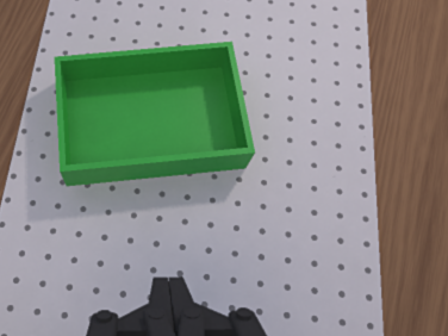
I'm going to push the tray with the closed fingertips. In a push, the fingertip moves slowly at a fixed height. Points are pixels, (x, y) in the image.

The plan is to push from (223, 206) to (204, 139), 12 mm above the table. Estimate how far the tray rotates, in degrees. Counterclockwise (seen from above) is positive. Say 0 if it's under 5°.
13
